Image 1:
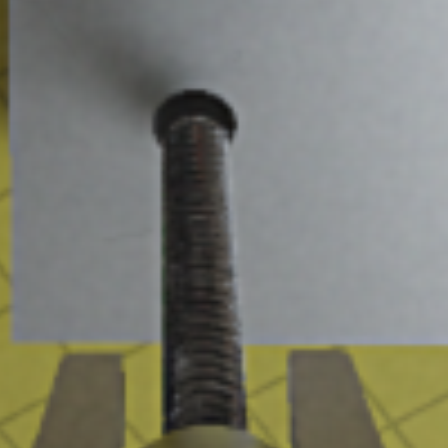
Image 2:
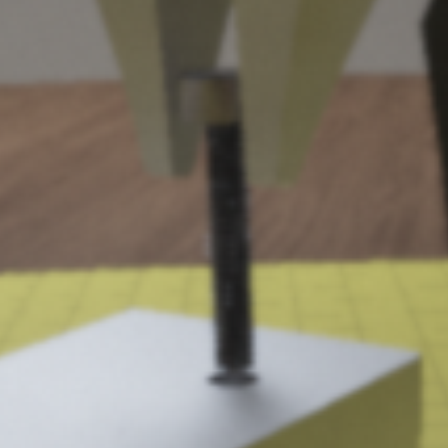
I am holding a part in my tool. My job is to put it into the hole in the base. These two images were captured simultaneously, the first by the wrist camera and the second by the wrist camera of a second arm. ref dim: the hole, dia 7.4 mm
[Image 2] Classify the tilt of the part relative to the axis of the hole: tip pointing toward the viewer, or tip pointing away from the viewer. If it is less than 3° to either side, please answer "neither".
neither

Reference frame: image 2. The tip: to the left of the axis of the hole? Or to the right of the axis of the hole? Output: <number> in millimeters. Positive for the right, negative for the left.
0

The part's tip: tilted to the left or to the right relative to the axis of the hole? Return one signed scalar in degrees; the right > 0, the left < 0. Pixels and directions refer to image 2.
0

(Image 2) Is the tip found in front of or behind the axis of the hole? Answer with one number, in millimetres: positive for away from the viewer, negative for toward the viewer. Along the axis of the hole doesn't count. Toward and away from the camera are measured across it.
0
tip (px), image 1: [195, 143]
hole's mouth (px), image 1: [194, 125]
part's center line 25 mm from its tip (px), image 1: [203, 390]
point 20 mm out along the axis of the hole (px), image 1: [202, 307]
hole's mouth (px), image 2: [233, 378]
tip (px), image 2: [234, 365]
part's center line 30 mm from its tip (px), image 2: [225, 140]
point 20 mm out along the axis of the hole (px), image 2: [226, 230]
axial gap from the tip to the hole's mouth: 2 mm
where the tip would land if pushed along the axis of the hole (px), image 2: [235, 377]
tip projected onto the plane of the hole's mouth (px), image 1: [194, 130]

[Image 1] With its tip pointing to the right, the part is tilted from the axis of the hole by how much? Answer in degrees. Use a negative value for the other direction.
0

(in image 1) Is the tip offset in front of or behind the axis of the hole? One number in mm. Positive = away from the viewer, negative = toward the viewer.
1
